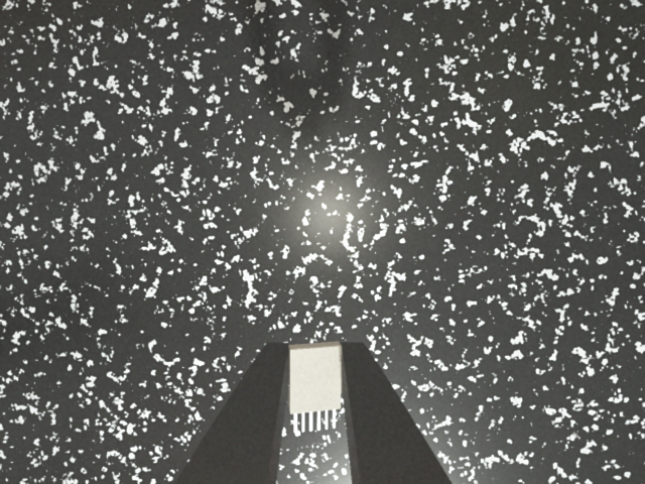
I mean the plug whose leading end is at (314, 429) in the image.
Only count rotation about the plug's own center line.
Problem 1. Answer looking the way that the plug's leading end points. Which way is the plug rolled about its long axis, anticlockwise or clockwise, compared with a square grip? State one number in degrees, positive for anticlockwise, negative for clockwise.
+11
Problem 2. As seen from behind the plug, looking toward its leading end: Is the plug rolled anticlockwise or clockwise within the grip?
anticlockwise
